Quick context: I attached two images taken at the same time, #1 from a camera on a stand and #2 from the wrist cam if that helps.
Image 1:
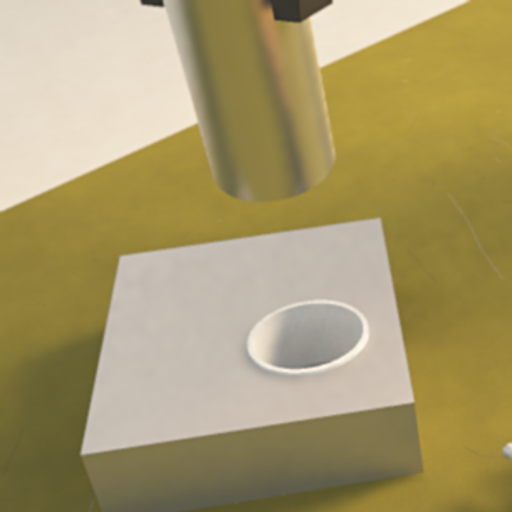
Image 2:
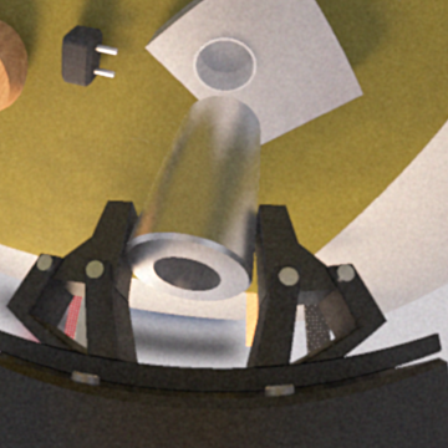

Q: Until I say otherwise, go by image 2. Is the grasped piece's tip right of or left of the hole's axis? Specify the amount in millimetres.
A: 0 mm

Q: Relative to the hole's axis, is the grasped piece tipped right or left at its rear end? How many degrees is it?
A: 6° left

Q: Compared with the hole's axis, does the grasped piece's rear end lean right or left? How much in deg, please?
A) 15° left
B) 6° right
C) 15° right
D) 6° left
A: D

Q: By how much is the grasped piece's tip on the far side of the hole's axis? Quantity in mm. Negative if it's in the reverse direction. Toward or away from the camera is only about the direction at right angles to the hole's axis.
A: 0

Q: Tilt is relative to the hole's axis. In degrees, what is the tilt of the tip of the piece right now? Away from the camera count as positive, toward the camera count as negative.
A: +8°

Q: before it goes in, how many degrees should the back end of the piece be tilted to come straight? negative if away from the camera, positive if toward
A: -8°
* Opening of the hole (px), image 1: (307, 334)
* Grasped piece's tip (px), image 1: (274, 162)
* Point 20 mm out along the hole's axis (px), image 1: (297, 282)
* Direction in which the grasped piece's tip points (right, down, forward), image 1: [0.07, 0.69, 0.72]
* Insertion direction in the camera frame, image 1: [0.09, 0.81, 0.58]
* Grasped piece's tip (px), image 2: (221, 131)
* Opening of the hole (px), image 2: (224, 66)
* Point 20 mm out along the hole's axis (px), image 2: (223, 83)
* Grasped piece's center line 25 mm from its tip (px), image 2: (212, 166)
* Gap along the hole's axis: 61 mm
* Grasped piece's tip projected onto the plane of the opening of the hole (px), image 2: (224, 66)
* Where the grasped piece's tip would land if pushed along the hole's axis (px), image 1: (308, 334)

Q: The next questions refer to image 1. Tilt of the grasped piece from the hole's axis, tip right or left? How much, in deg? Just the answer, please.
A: 1° right

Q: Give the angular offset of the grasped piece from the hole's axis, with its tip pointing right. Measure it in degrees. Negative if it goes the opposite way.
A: +1
